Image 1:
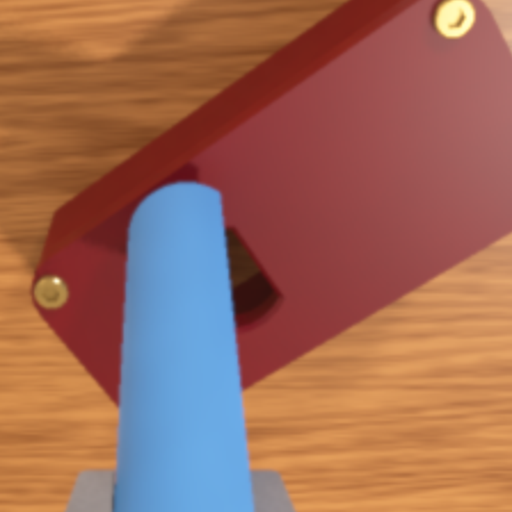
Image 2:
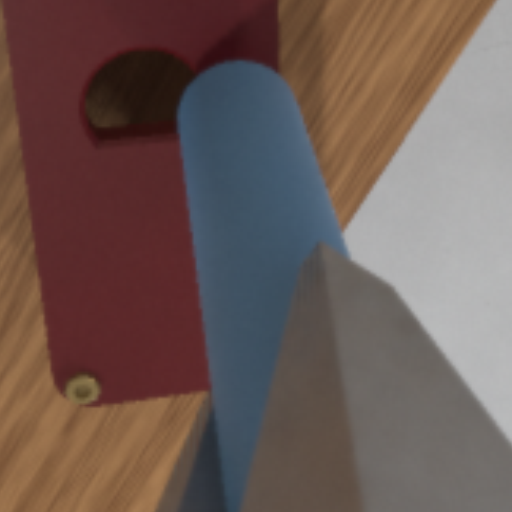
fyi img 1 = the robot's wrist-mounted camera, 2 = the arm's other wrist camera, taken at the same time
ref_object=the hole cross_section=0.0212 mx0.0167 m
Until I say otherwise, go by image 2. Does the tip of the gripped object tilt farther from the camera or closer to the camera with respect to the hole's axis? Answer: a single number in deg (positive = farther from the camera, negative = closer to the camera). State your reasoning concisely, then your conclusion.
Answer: If it were straight, the gripped object would be seen about 26° from end-on
It's seen about 23° from end-on
Its rear end leans 26 - 23 = 3° closer to the camera, so its tip points farther from the camera
Answer: 3
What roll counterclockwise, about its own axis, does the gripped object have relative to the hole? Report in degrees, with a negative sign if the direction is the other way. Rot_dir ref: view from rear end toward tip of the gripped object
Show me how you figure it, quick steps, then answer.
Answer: Across its tip, its midline runs from (215, 147) to (259, 83)
Matched to the hole, that would run from (239, 152) to (235, 77)
So it's rolled about 36° clockwise
Answer: -36
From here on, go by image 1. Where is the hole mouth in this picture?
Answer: (229, 282)
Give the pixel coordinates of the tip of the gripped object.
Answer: (185, 234)
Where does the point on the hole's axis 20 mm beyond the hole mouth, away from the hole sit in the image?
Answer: (233, 327)
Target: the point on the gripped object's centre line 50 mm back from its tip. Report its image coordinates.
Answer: (191, 382)
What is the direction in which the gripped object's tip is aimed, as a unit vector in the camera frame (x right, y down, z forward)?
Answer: [0.01, -0.62, 0.78]
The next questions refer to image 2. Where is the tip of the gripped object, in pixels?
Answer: (237, 115)
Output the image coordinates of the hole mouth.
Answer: (145, 107)
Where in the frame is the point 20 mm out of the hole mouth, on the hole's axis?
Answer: (157, 156)
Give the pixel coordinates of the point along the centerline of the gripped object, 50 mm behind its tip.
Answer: (270, 255)
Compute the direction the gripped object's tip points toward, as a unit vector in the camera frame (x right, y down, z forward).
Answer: [-0.15, -0.45, 0.88]
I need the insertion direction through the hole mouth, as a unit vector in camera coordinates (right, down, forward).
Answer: [-0.22, -0.46, 0.86]
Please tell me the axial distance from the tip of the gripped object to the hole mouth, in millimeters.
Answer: 7.1 mm
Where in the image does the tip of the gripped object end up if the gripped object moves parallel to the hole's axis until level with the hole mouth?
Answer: (231, 99)
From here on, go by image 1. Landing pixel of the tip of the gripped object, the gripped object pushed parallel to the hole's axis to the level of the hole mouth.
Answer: (185, 220)
